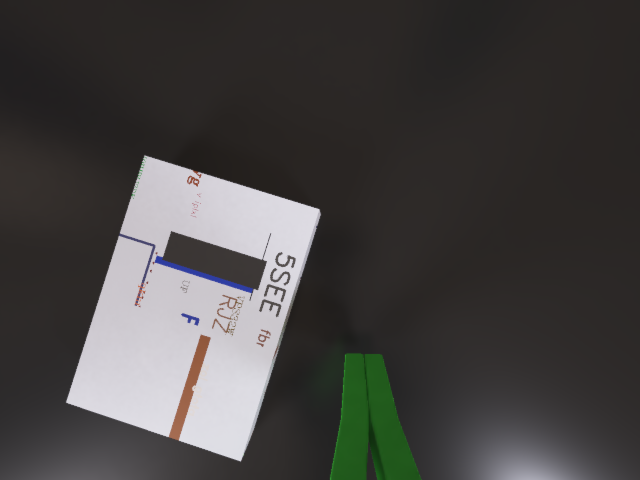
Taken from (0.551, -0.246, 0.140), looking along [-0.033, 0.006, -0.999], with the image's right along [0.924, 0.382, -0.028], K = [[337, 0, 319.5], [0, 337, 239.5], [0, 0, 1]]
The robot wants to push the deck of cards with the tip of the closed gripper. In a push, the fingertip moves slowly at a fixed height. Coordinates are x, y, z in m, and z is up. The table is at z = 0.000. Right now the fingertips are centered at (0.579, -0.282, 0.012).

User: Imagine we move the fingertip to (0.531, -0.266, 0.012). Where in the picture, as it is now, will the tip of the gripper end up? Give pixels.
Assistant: (260, 275)

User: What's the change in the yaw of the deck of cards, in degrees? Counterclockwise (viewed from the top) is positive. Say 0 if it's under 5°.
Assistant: 18

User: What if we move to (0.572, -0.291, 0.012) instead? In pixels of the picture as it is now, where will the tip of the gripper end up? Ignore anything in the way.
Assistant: (337, 377)

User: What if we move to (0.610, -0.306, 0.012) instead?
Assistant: (414, 455)

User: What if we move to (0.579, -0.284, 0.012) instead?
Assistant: (361, 367)

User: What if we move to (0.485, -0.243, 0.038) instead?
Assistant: (138, 154)
